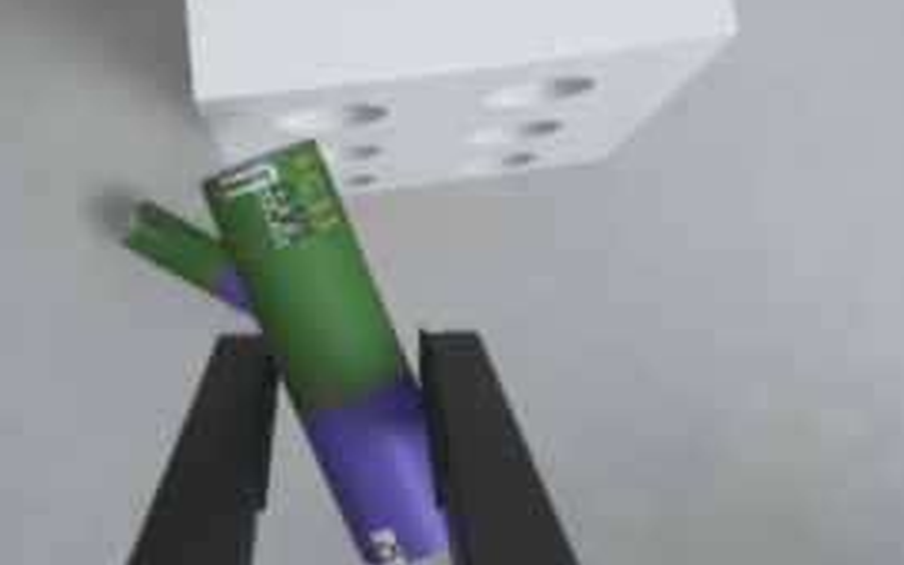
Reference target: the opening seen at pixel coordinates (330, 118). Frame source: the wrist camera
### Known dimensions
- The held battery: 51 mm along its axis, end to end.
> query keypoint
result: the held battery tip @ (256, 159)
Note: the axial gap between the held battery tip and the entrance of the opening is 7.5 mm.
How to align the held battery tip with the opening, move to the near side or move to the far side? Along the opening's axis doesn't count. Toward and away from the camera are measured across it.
far side
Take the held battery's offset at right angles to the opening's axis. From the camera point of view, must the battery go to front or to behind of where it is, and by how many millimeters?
To behind, 17.1 mm
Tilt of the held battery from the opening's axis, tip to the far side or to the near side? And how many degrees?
near side, 14.1°
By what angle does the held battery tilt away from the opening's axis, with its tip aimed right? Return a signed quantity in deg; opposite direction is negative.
-15.6
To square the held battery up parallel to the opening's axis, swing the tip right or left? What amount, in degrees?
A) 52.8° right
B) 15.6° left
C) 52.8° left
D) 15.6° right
D
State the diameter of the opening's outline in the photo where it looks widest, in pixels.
114 px
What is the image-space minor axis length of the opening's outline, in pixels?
23 px
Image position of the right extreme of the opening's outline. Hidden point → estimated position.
(387, 112)
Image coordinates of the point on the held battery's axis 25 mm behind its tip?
(338, 357)
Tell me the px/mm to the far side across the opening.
1.6
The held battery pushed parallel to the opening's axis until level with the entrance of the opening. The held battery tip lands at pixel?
(250, 96)
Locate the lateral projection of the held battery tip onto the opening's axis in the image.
(336, 175)
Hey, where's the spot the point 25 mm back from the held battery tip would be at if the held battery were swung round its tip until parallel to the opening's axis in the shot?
(280, 376)
